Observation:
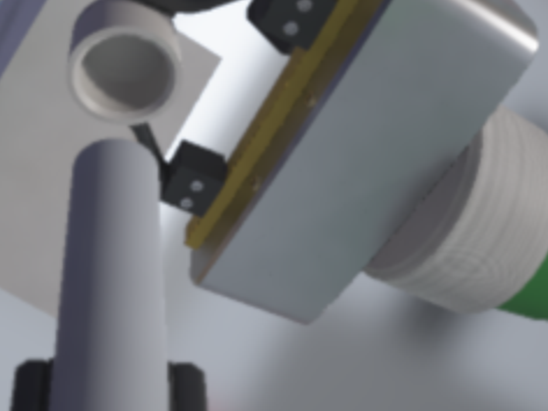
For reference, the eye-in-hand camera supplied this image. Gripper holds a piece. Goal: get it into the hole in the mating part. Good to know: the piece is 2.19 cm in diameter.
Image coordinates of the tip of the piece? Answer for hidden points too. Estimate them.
(115, 167)
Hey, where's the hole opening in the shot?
(124, 78)
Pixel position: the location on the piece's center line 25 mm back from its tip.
(113, 236)
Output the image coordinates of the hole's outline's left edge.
(78, 77)
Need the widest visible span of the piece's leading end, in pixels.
71
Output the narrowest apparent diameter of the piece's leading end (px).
55
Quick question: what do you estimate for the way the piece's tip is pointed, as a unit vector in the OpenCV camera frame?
[0.02, -0.66, 0.75]
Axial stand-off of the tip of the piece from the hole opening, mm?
27.1 mm
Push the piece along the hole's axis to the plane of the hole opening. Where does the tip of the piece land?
(116, 108)
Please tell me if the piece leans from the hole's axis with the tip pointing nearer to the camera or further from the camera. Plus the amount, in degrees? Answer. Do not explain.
1 degree further
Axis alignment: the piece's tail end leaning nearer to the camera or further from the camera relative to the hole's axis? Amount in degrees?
1 degree nearer
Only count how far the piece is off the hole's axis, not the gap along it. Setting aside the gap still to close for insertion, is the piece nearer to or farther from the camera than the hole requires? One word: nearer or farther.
farther
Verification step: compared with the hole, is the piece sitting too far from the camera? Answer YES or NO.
YES
